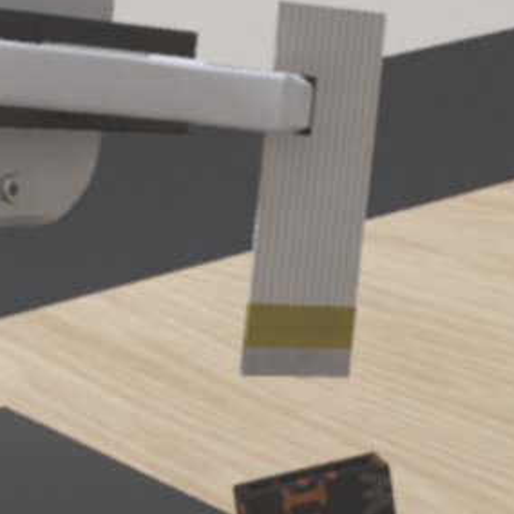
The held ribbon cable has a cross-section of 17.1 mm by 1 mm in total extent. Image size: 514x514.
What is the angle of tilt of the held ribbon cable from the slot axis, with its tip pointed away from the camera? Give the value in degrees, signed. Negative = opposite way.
-8

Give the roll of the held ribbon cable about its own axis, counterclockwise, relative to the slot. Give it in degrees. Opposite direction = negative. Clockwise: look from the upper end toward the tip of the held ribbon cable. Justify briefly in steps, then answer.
Across its tip, its midline runs from (241, 375) to (347, 377)
Matched to the slot, that would run from (236, 372) to (352, 379)
So it's rolled about 11° counterclockwise
Final answer: 11

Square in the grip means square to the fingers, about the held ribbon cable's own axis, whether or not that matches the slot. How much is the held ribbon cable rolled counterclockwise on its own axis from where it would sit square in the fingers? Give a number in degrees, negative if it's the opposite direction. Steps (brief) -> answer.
Across its tip, its midline runs from (241, 375) to (347, 377)
Square in the fingers, that would run from (263, 382) to (324, 370)
So it's rolled about 30° clockwise
Final answer: -30

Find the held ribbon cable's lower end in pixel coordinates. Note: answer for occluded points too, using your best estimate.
(294, 376)

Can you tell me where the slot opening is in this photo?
(310, 472)

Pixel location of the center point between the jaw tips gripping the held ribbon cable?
(336, 107)

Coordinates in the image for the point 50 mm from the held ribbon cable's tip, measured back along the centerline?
(332, 16)

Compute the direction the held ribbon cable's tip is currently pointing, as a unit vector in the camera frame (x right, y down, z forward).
[-0.10, 0.99, 0.02]

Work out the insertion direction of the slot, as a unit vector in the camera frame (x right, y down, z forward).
[0.15, 0.98, 0.14]

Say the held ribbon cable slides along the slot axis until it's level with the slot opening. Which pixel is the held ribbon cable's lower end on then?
(308, 473)

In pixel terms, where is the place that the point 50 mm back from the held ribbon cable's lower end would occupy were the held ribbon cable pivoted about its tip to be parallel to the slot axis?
(246, 20)
